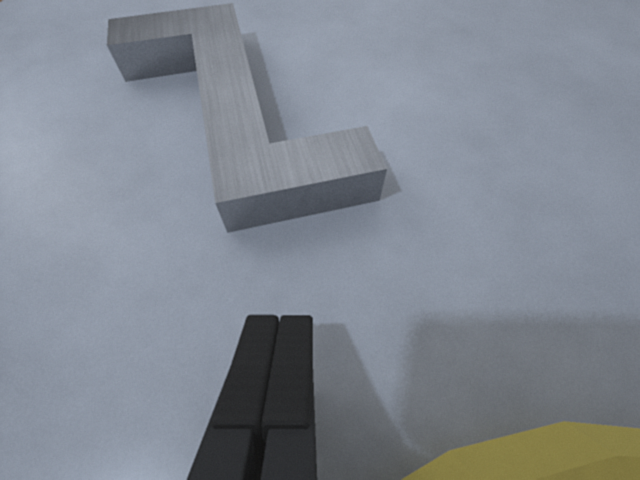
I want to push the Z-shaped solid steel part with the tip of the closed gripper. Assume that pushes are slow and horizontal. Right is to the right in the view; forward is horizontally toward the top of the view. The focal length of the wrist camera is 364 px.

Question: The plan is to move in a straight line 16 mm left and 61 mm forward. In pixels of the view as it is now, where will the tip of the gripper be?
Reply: (242, 165)

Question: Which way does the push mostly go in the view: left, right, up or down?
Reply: up

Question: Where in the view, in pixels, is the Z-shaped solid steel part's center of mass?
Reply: (230, 100)

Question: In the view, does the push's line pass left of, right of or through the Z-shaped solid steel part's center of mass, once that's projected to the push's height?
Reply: Through it

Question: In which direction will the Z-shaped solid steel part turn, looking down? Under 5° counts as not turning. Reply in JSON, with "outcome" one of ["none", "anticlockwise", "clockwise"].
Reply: {"outcome": "none"}

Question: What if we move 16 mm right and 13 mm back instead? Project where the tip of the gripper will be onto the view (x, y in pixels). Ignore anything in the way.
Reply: (343, 396)

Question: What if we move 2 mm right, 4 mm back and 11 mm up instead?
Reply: (286, 345)
